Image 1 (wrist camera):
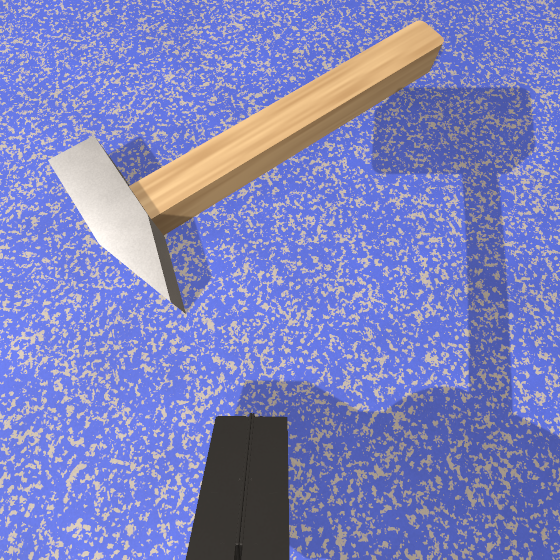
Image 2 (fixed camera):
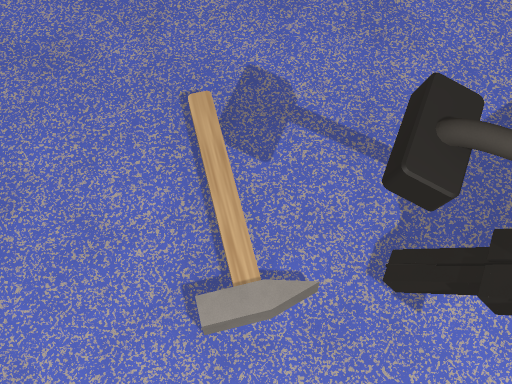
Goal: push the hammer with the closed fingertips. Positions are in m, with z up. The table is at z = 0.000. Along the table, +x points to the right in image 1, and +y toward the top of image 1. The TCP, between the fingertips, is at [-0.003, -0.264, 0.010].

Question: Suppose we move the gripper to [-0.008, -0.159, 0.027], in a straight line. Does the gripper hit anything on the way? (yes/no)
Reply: no

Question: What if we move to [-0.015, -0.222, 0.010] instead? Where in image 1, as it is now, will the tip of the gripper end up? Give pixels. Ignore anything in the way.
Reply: [226, 317]

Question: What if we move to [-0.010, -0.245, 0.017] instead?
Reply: [235, 376]
